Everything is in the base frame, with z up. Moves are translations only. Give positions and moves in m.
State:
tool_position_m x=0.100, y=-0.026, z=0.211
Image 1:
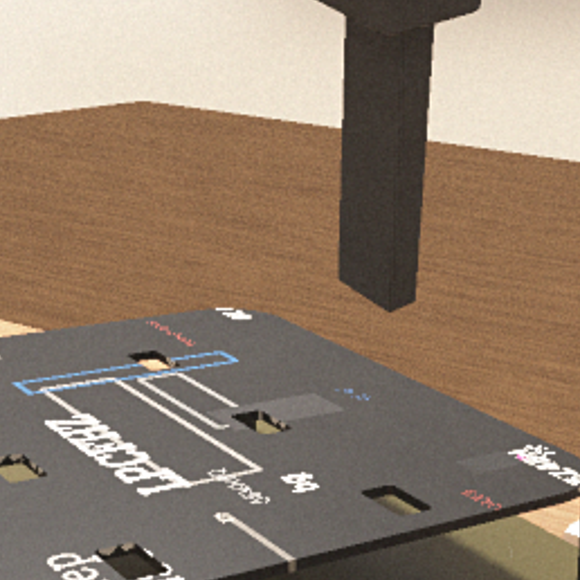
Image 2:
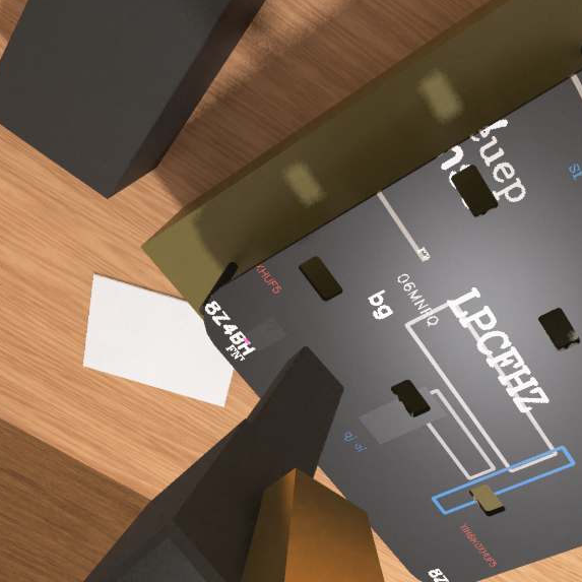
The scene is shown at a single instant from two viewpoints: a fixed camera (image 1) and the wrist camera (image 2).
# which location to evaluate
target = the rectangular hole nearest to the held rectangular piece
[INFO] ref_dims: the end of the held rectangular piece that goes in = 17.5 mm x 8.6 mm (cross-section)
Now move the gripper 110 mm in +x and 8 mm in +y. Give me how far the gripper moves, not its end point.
x=0.110, y=0.008, z=0.000
